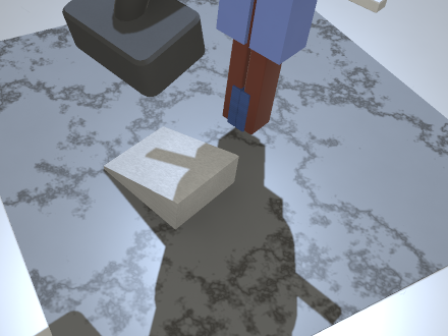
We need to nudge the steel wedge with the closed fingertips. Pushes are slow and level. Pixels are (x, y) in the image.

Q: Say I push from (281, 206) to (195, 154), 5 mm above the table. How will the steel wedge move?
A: It slides, and turns counterclockwise by about 45° (seen from above).
